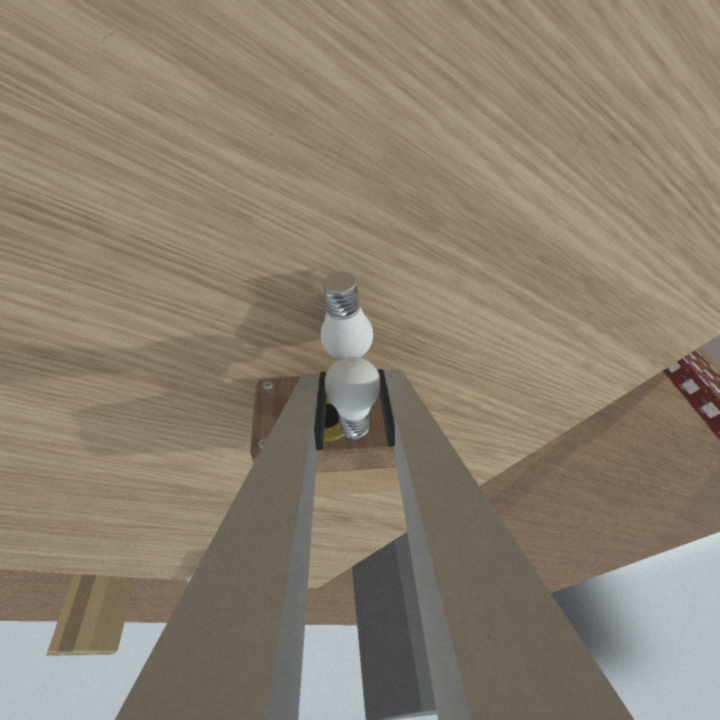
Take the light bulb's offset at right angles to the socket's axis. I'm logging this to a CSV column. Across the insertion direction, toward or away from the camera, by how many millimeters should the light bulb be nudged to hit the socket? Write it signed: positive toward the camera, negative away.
-6.9
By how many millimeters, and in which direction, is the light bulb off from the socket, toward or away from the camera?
6.9 mm toward the camera
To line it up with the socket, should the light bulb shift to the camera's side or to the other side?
the other side
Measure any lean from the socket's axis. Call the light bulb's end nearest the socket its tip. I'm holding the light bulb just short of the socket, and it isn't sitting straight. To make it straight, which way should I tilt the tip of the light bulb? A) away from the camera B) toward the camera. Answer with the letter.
A
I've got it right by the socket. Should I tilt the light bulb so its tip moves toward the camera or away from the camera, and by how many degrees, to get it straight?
Tip away from the camera, 2.5°
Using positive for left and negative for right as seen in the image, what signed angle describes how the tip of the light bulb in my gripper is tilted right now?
-4.1°
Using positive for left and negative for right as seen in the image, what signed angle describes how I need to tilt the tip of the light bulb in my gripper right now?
4.1°
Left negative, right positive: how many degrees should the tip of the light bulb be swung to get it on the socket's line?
-4.1°
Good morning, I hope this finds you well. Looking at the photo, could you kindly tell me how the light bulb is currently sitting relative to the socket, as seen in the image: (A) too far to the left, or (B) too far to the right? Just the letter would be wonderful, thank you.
B
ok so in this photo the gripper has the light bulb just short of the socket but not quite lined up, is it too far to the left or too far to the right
too far to the right
